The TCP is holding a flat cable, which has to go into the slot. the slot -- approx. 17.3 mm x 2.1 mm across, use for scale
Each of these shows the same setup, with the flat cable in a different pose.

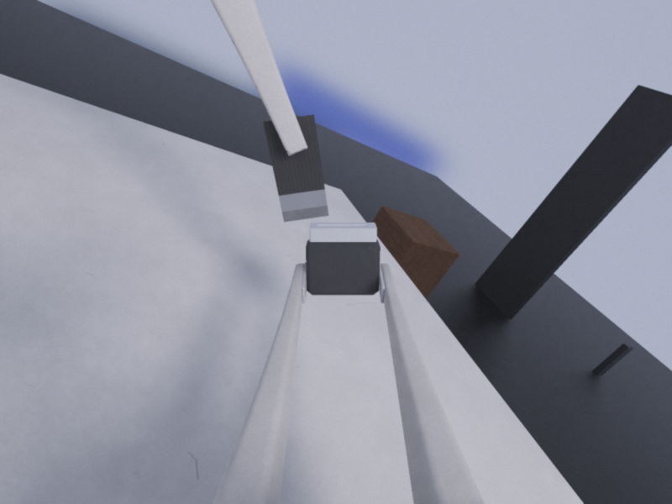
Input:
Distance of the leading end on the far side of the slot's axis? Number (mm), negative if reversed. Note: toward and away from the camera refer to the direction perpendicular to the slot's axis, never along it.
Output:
+2
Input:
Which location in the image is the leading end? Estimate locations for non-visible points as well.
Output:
(306, 218)

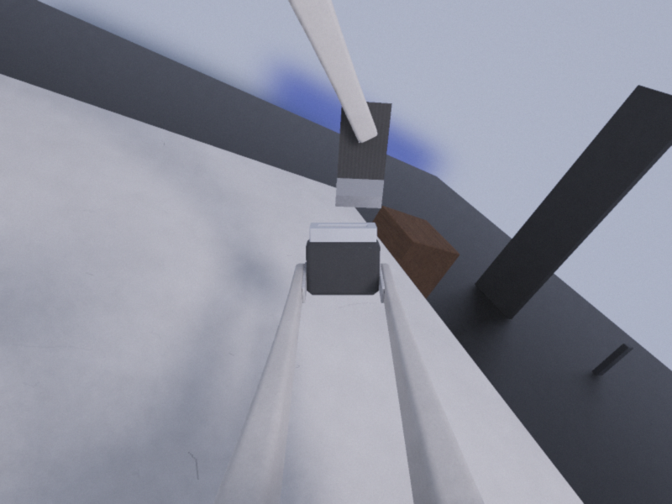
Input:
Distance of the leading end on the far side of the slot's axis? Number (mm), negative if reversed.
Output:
0
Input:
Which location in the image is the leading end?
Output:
(358, 206)

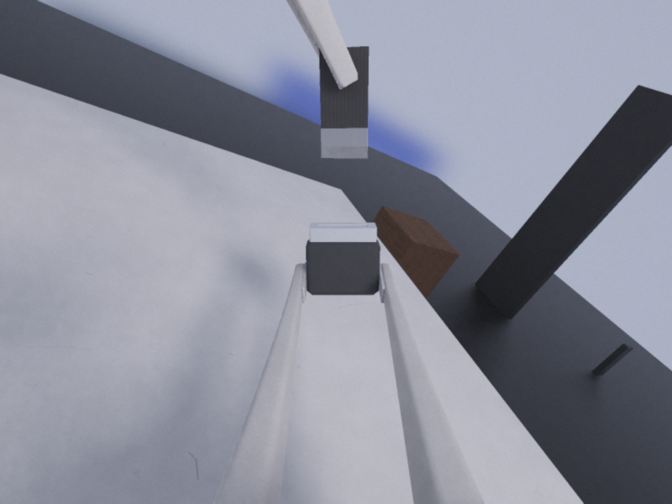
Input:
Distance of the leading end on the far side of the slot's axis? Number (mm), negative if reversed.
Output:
+5
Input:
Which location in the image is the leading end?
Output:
(344, 158)

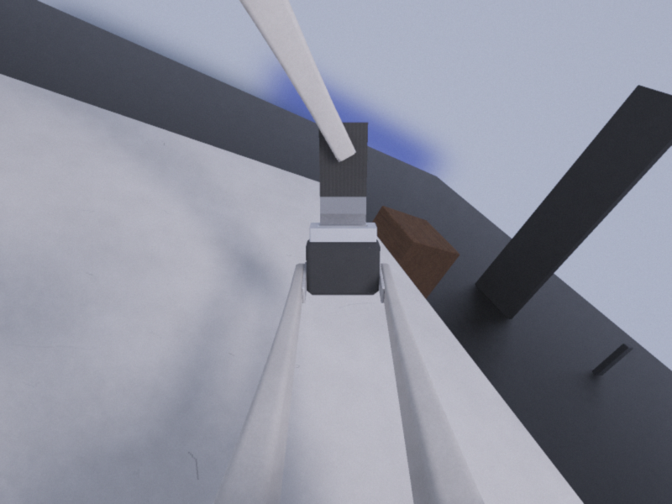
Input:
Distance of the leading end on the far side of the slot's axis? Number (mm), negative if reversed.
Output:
0
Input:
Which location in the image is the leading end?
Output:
(342, 224)

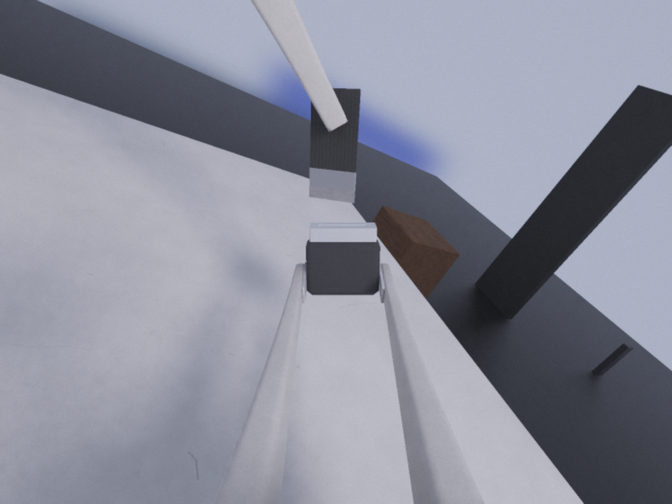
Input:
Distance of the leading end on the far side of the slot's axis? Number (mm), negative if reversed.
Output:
-5
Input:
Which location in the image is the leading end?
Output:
(331, 199)

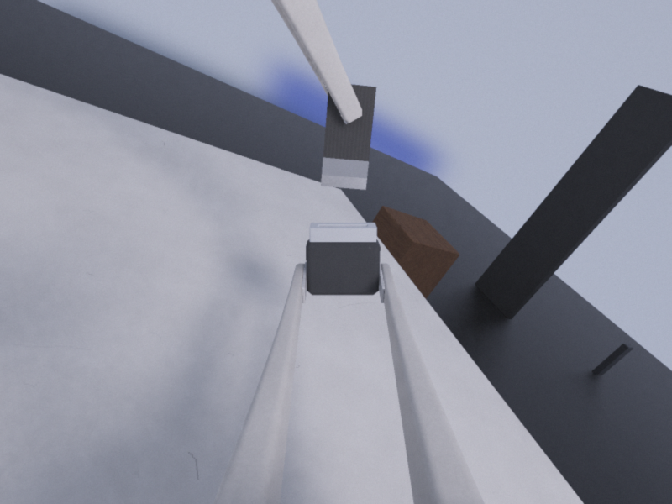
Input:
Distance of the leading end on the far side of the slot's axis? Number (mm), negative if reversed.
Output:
+6
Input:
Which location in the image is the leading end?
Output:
(343, 187)

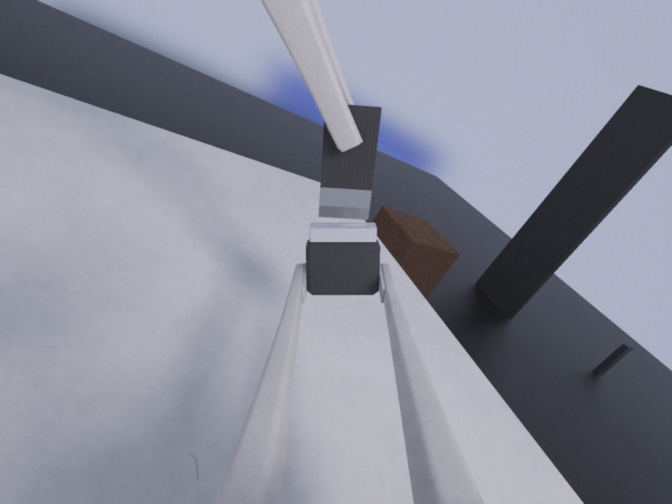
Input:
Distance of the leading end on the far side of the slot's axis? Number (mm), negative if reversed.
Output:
-11
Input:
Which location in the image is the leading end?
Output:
(343, 217)

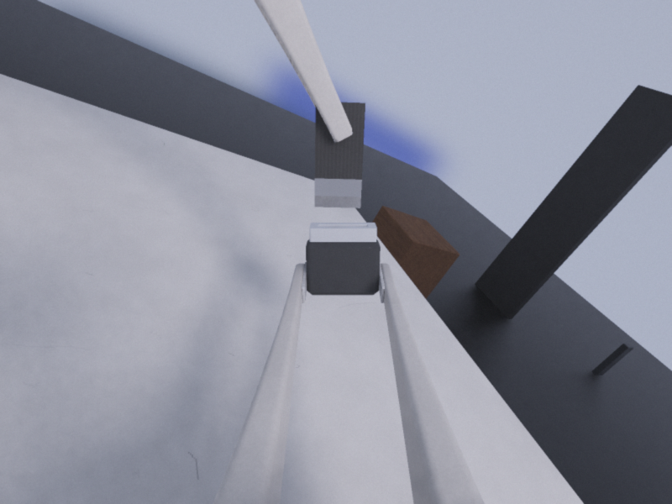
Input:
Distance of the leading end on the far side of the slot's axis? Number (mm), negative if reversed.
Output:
0
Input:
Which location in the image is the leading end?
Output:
(337, 207)
